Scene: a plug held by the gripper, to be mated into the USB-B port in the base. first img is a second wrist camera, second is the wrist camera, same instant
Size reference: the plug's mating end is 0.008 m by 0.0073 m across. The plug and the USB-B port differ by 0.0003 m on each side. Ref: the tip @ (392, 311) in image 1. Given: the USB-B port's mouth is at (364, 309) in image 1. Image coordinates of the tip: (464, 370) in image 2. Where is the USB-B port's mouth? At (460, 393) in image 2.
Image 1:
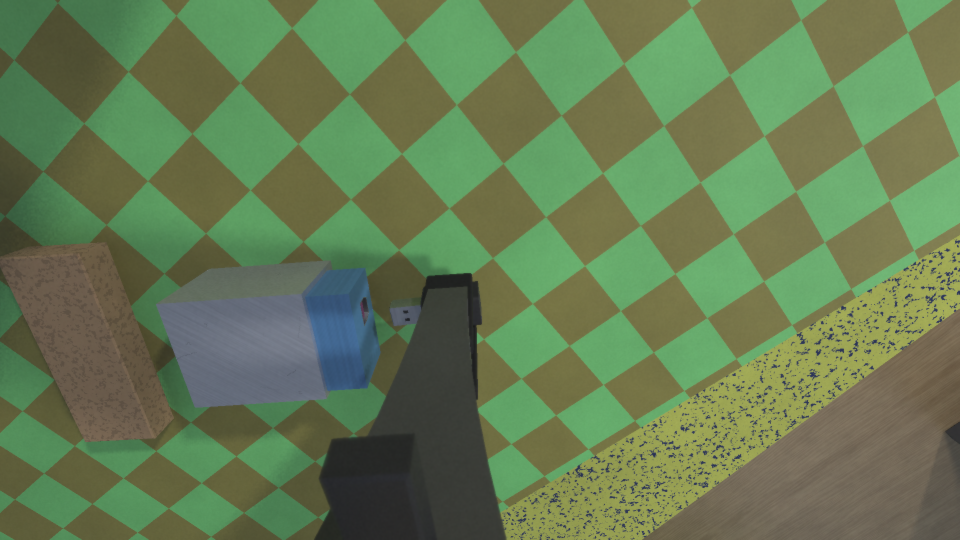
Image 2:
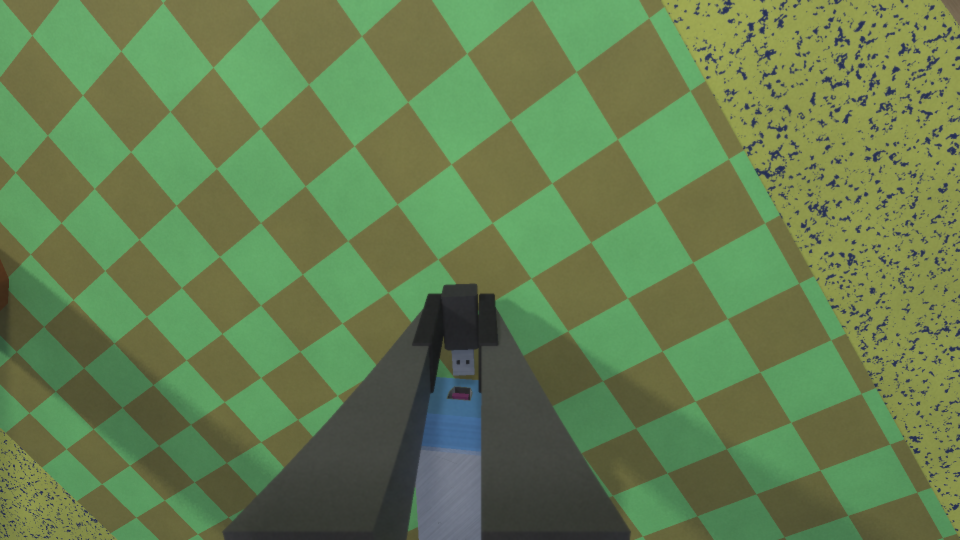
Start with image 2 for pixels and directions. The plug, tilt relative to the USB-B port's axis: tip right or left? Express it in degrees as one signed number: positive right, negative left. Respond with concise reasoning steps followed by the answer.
Tip at (464, 370)
30 mm back along its center line: (460, 297)
If it were straight, that would be at (463, 297)
The difference has a component of 3.1 px left
At about 2.77 px/mm, that's 3.1 / 2.77 = 1.1 mm
Its back end leans asin(1.1 / 30) = 2° that way, so its tip points right
So: 2
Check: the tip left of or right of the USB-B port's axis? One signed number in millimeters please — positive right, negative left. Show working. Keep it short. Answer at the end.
Tip at (464, 370), USB-B port at (460, 393)
Gap along the axis ≈ 10.3 mm
Pushed straight in, it lands at (464, 393)
Its miss has a component of 4.1 px right
Scale that way ≈ 2.57 px/mm
Offset = 4.1 / 2.57 = 1.6 mm
So: 1.6
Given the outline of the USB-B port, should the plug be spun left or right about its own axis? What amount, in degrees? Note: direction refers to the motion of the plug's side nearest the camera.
left, 8°
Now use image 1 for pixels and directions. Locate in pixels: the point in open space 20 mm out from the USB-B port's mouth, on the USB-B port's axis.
(417, 305)
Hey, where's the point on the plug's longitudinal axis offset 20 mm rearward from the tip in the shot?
(445, 306)
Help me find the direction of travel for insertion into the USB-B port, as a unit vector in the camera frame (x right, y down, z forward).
[-1.00, 0.07, 0.02]
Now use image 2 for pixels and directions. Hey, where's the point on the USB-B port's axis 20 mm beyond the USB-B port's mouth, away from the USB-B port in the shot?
(459, 347)
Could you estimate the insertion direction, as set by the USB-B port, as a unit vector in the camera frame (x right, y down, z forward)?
[0.00, 0.95, 0.31]
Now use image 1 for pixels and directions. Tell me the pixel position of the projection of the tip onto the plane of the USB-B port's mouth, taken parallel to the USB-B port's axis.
(365, 313)
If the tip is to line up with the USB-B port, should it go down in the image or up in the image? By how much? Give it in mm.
up, 1.5 mm
